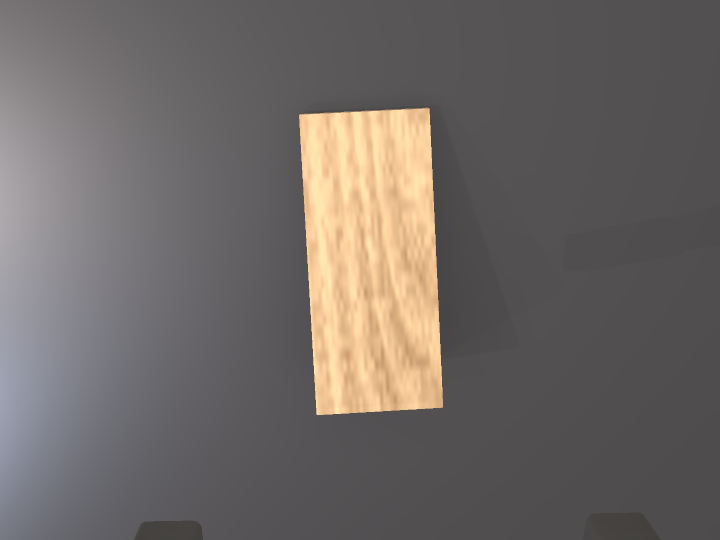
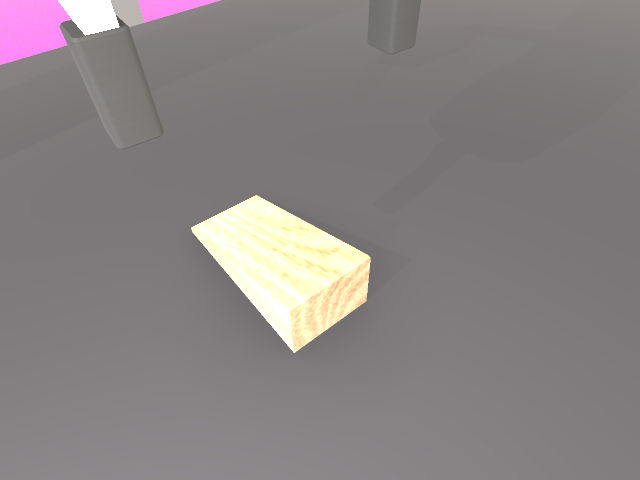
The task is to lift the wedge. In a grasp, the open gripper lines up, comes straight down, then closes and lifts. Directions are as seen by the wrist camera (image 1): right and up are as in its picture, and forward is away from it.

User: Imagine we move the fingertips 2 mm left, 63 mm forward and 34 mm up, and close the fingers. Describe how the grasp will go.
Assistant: The fingers miss it, and close on air.

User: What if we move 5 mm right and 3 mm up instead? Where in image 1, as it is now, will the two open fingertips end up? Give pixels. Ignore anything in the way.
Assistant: [231, 525] and [608, 518]
